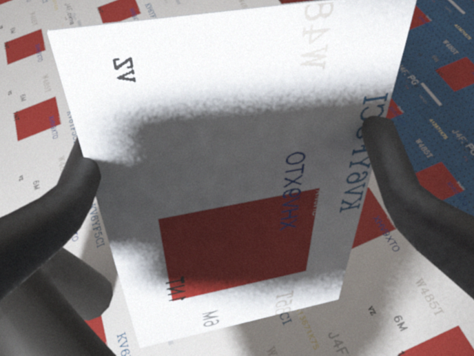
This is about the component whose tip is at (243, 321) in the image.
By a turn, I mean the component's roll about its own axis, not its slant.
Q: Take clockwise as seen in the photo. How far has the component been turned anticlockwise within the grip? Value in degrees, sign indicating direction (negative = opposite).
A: 14.6
